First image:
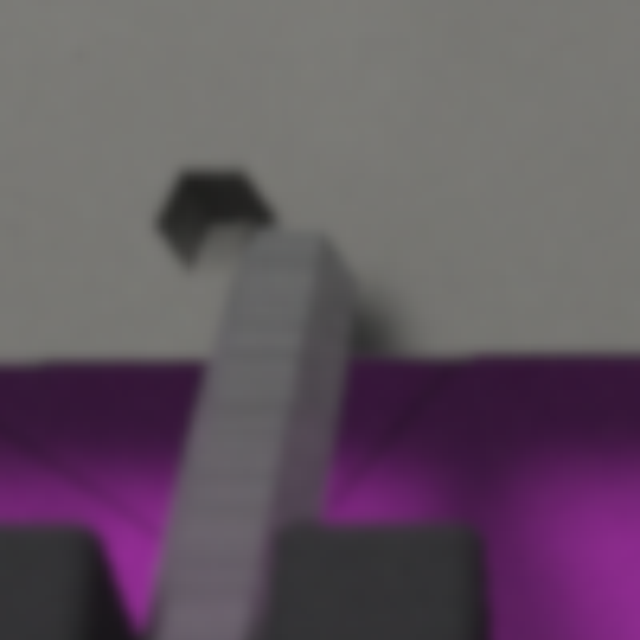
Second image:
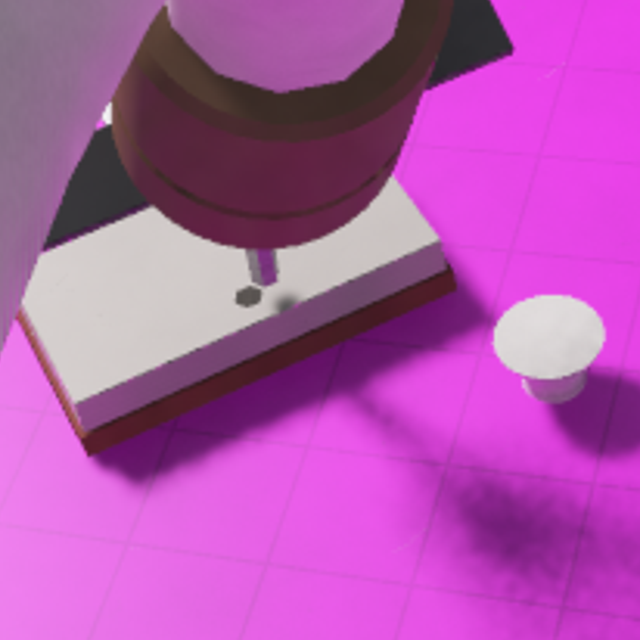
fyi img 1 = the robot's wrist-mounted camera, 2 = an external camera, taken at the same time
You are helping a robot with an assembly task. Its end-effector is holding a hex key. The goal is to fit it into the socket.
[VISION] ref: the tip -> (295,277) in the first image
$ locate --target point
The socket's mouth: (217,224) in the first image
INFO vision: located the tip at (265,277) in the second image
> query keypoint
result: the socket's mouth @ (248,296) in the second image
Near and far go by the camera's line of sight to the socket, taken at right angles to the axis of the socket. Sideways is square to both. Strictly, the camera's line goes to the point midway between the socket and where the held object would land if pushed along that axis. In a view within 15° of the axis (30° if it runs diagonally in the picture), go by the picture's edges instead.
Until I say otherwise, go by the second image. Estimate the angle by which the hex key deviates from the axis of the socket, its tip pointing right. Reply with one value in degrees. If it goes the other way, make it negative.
-2
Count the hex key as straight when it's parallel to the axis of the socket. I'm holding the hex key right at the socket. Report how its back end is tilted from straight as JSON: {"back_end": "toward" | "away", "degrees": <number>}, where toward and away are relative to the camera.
{"back_end": "toward", "degrees": 6}
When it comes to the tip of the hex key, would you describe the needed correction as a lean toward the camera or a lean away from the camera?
Toward
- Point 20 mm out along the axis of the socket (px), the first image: (172,342)
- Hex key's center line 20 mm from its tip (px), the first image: (262,435)
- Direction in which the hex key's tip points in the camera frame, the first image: [-0.01, -0.58, 0.82]
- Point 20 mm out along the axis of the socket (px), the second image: (236,248)
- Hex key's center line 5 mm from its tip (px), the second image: (263,266)
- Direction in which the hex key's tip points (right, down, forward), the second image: [0.14, 0.67, 0.73]
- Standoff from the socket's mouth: 6.1 mm
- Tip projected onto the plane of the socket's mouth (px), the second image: (269,291)
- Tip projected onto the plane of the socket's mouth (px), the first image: (304,243)
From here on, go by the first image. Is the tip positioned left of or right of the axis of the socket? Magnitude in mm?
6.0 mm right
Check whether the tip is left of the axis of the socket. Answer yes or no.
No
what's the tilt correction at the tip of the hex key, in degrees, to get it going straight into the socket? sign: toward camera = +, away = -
-5°
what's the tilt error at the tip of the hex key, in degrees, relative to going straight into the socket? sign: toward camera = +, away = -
+5°
